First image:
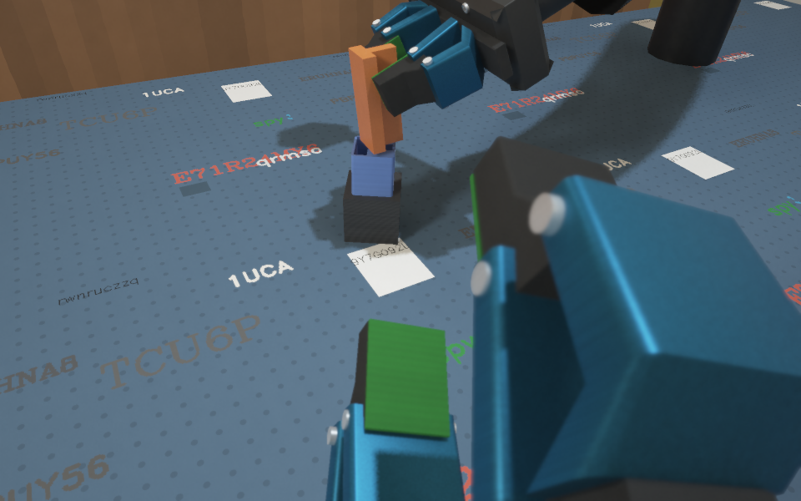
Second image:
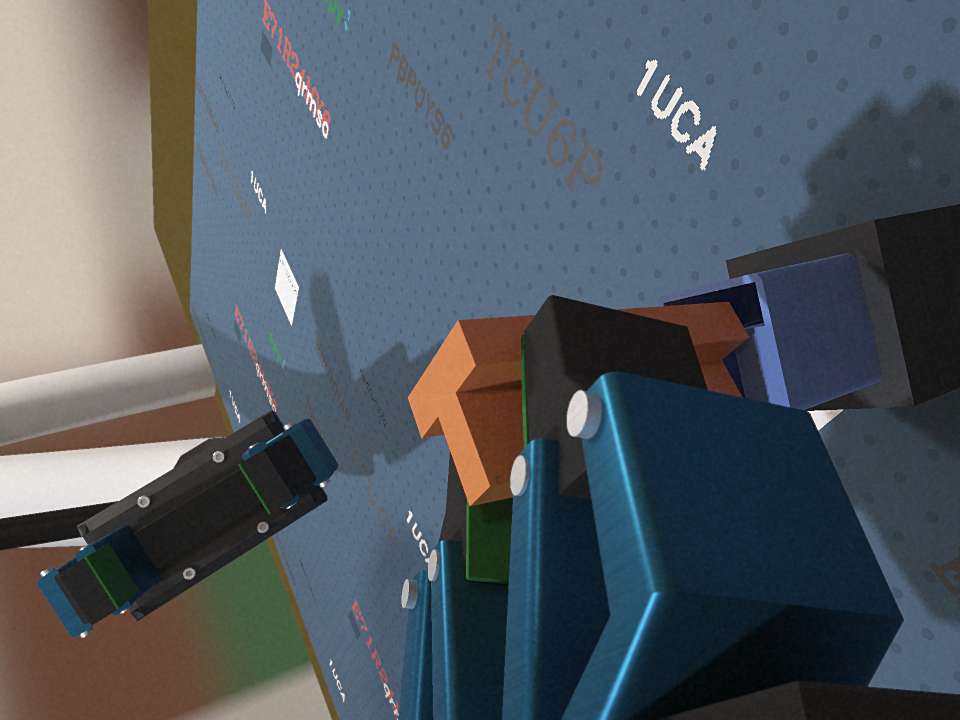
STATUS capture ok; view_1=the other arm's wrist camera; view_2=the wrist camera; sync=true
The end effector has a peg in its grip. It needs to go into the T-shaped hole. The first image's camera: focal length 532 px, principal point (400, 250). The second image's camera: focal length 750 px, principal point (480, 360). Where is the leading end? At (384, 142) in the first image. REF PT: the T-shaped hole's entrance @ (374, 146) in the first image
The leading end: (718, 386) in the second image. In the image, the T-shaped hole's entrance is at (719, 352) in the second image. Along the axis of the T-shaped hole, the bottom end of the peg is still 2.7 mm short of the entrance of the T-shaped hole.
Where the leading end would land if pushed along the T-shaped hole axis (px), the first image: (383, 146)
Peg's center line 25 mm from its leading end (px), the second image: (607, 403)
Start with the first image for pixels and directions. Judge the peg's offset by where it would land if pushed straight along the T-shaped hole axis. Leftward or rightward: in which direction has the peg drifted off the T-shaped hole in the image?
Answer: Rightward
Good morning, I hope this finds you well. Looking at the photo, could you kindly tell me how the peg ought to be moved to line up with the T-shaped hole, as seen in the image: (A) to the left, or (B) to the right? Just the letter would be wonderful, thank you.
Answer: A
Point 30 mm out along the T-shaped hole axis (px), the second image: (587, 389)
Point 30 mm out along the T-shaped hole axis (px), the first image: (374, 96)
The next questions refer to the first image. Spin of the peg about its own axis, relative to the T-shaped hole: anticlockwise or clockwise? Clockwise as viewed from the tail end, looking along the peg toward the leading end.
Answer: Anticlockwise
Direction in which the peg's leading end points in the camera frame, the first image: [0.07, 0.78, 0.62]
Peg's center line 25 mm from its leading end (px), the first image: (379, 100)
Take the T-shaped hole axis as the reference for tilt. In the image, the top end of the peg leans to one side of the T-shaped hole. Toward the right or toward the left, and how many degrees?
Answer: Toward the left, 7°
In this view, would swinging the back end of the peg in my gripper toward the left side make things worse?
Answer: Yes
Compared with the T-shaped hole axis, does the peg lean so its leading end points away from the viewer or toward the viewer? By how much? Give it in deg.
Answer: Toward, 1 deg
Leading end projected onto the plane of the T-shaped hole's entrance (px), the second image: (728, 383)
